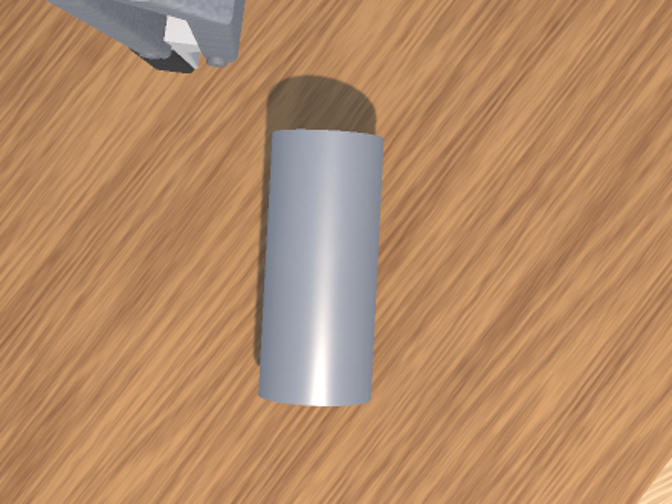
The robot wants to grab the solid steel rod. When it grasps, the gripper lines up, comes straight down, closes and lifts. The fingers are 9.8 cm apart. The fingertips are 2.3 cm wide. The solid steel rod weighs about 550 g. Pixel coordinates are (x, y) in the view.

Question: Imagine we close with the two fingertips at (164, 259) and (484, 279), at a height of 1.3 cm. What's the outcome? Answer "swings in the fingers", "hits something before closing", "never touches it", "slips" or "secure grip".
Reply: secure grip
